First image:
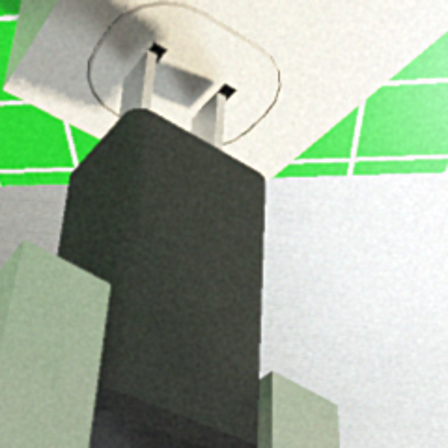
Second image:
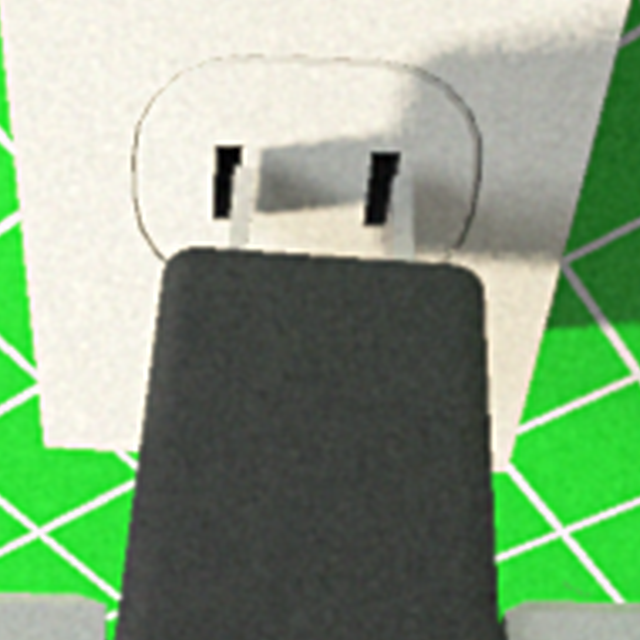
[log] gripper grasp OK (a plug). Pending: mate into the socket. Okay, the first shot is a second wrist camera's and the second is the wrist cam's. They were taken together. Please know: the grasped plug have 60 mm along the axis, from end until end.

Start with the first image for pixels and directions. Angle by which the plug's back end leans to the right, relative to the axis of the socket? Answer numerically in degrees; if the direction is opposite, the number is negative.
0
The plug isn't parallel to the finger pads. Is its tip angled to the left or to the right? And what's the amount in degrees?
left, 4 degrees
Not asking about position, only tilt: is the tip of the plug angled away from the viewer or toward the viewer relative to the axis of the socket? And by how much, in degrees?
0 degrees
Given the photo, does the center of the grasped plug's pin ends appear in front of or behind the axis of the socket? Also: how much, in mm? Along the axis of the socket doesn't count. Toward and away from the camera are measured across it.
in front, 0.9 mm
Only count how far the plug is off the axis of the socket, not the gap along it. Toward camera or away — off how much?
0.9 mm toward the camera.
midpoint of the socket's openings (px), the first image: (182, 82)
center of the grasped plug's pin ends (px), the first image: (175, 86)
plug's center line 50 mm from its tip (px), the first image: (146, 380)
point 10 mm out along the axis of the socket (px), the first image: (178, 132)
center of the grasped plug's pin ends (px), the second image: (320, 203)
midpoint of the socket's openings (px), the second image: (304, 187)
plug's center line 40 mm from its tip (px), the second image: (302, 579)
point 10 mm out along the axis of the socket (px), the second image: (299, 266)
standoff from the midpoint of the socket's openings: 1.8 mm
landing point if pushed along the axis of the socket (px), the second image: (320, 189)
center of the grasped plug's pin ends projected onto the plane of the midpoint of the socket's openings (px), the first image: (175, 77)
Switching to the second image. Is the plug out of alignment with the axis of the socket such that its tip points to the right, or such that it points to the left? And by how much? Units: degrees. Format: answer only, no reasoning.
0 degrees
